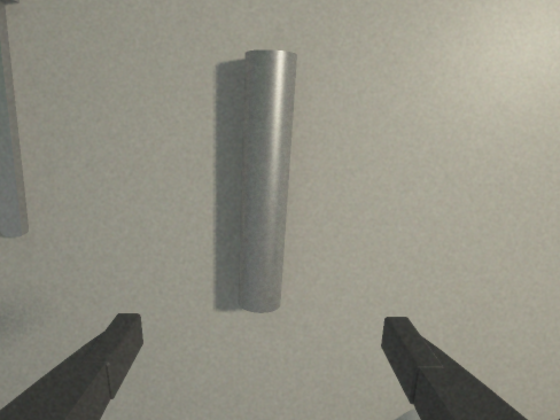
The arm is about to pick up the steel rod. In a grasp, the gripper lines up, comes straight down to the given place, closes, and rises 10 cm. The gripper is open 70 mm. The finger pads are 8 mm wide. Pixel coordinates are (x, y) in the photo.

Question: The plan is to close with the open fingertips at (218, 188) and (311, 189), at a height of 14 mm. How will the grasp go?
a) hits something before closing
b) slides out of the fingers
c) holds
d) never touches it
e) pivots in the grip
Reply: c
